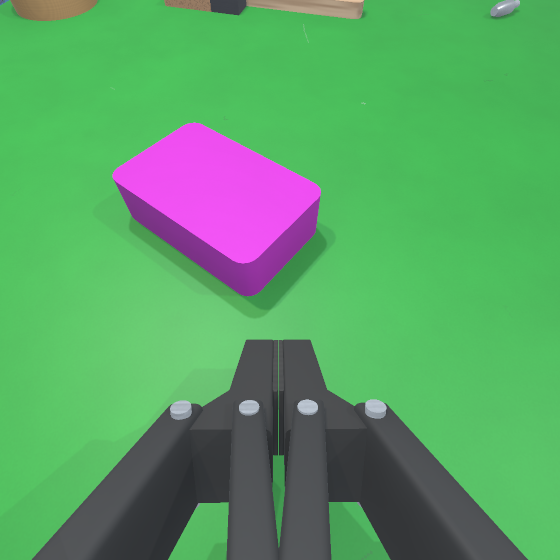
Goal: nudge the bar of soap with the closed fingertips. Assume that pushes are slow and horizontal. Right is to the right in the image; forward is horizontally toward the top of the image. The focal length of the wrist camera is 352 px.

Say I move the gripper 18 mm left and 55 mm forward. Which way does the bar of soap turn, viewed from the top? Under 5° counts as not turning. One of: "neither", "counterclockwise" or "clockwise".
neither

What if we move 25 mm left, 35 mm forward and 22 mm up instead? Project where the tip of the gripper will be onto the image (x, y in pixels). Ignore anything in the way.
[203, 245]

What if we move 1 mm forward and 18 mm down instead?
[278, 382]
